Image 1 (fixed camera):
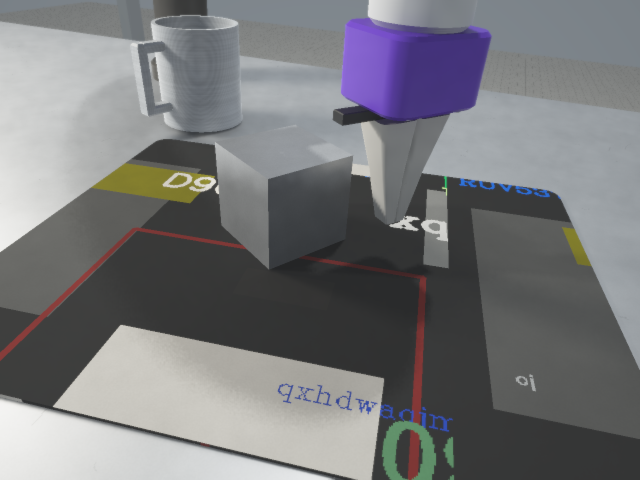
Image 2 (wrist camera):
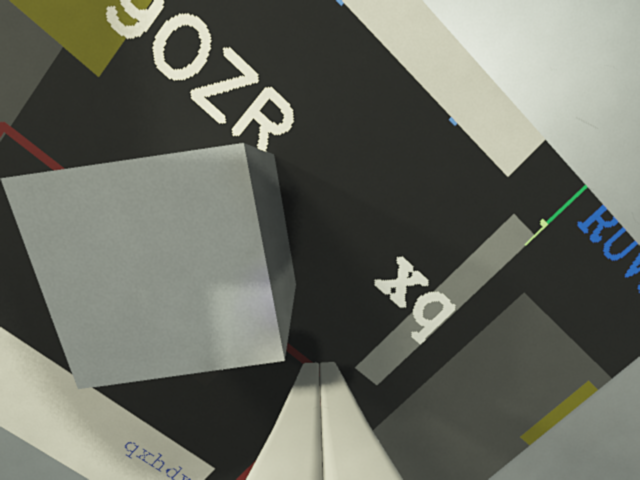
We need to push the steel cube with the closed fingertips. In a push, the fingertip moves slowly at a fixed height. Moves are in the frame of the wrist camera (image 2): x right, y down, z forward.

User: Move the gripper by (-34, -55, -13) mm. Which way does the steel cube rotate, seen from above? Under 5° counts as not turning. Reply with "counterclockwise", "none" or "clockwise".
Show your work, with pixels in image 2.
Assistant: The push goes from (319, 374) to (229, 243).
In image 2, it goes mostly up.
The center of mass is at (195, 248).
The push's line passes right of the center of mass.
Pushing up, right of the center of mass, turns it counterclockwise.
Answer: counterclockwise

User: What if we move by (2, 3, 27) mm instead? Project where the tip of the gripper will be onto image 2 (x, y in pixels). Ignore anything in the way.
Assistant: (322, 357)

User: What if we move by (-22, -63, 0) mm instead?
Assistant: (266, 223)
